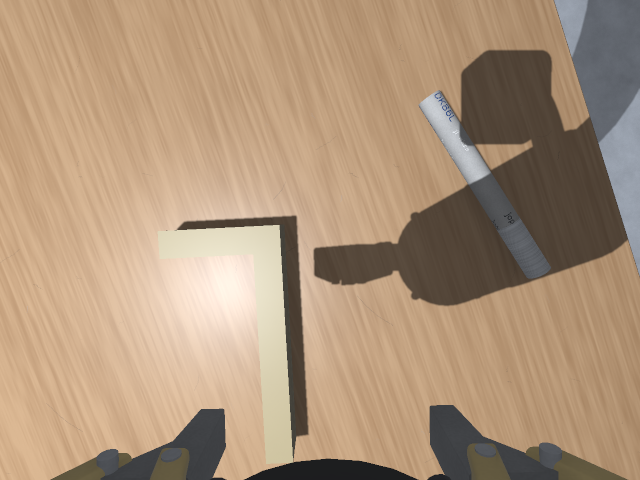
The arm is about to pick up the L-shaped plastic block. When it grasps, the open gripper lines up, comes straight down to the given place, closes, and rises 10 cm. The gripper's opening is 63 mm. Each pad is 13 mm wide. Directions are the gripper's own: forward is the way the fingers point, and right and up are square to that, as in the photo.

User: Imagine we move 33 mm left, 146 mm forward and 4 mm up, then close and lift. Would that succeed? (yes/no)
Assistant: yes

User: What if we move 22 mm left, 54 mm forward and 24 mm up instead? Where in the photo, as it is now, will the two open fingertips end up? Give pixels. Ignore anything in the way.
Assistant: (207, 309) and (345, 307)
